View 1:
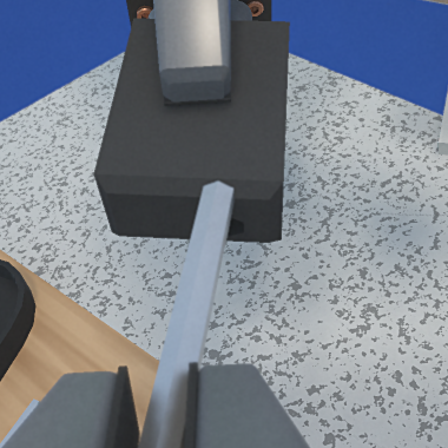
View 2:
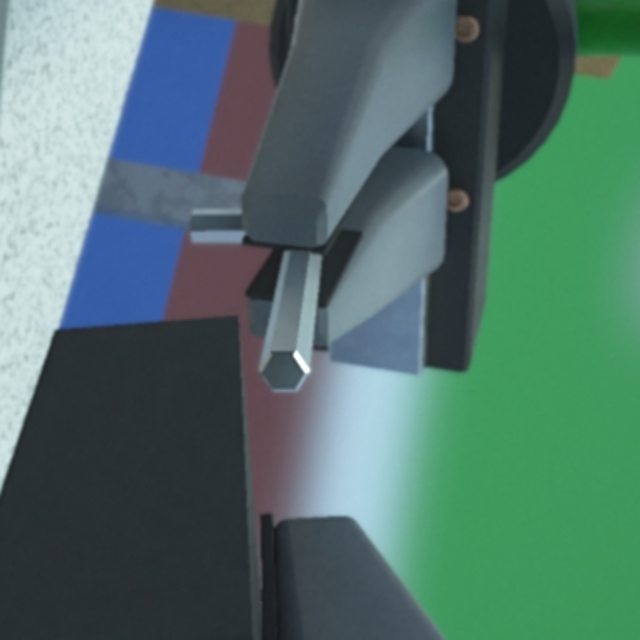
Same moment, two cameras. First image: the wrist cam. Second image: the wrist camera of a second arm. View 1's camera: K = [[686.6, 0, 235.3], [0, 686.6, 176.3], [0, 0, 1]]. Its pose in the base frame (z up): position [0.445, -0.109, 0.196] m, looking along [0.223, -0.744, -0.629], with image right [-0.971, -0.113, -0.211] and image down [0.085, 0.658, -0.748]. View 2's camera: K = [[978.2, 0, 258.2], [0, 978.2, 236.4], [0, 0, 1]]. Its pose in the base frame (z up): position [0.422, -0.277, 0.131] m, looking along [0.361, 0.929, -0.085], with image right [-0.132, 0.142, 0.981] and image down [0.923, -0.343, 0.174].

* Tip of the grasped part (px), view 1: [219, 192]
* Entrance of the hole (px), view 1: [228, 226]
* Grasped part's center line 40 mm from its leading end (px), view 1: [163, 440]
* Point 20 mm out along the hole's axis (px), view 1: [218, 332]
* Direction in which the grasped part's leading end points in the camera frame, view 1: [0.14, -0.69, 0.71]
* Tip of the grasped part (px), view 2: [283, 372]
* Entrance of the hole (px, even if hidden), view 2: [139, 396]
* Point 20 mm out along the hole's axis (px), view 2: [151, 309]
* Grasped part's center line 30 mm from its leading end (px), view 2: [299, 272]
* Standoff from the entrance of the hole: 3.6 mm
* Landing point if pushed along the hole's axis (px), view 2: [285, 390]
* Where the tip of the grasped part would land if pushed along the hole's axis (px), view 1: [221, 174]

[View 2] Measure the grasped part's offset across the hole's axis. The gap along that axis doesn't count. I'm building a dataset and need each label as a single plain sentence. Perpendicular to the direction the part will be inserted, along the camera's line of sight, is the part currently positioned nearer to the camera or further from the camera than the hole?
It is positioned nearer to the camera.

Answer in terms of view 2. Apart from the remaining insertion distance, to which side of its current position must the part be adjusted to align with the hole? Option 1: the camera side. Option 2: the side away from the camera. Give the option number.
2

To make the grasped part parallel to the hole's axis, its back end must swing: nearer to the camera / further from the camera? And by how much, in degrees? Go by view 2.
Nearer, 3°

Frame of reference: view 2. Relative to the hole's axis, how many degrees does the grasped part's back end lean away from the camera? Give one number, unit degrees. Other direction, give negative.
3

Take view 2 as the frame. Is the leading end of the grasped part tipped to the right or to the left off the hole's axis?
Left

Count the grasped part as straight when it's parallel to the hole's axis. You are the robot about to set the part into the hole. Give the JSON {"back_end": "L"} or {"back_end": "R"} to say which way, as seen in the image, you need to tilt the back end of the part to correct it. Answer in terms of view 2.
{"back_end": "L"}

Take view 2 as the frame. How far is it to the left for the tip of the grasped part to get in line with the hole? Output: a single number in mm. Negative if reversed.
14.7

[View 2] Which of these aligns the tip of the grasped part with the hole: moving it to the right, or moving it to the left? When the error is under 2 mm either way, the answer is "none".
Left

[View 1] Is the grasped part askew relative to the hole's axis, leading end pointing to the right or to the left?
Right

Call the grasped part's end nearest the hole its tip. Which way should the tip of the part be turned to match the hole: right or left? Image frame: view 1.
Left
